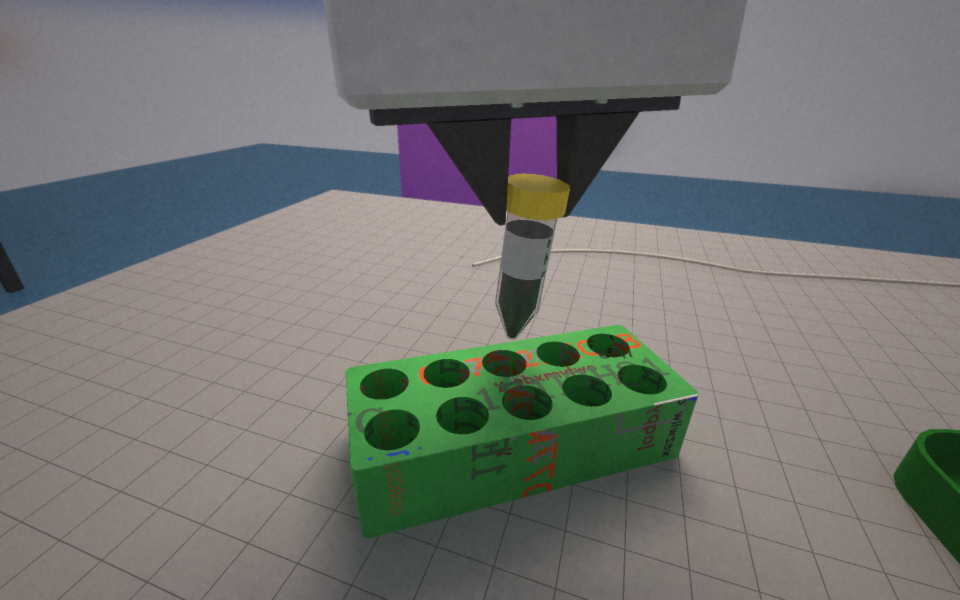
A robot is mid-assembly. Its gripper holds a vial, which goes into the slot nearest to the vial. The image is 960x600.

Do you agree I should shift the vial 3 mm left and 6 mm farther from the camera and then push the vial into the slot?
Not yet. That move goes the wrong way. Swing the vial's rear end 5 deg left and 3 deg farther from the camera, pivoting on its leading end. Shift the vial 3 mm left and 6 mm closer to the camera. Then slide it straight in.
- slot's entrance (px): (504, 362)
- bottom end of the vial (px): (511, 336)
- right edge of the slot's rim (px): (526, 364)
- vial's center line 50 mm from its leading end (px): (526, 249)
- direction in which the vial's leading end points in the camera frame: [-0.09, 0.86, 0.51]
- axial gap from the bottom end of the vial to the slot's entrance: 13 mm
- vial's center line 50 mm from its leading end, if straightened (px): (517, 246)
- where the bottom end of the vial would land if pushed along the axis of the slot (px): (510, 356)
